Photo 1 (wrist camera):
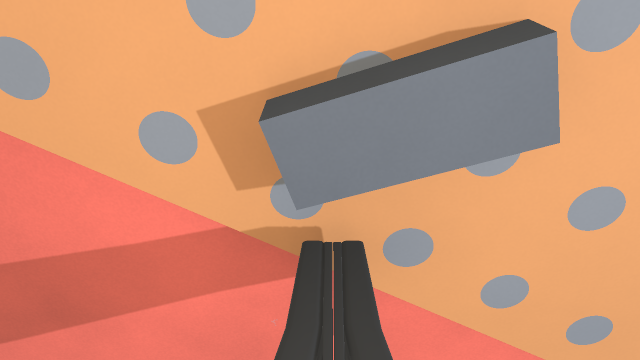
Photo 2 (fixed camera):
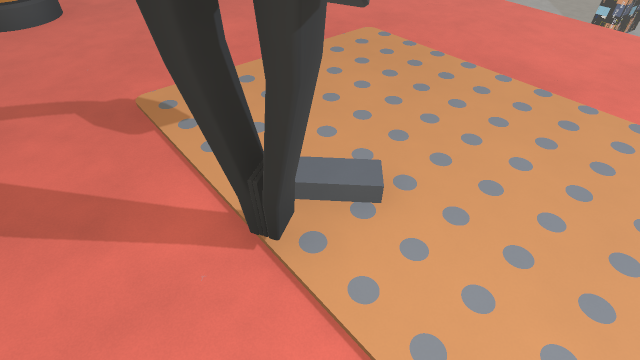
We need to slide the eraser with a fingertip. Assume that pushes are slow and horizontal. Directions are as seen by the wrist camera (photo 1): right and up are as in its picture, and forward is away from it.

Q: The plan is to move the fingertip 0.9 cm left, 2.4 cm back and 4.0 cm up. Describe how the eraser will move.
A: It slides, and turns clockwise by about 55° (seen from above).

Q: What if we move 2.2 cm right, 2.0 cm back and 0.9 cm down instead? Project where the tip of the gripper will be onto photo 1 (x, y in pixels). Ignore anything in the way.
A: [449, 334]

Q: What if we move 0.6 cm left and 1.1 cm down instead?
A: [309, 313]

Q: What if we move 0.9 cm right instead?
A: [370, 267]

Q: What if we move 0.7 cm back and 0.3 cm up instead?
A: [333, 261]
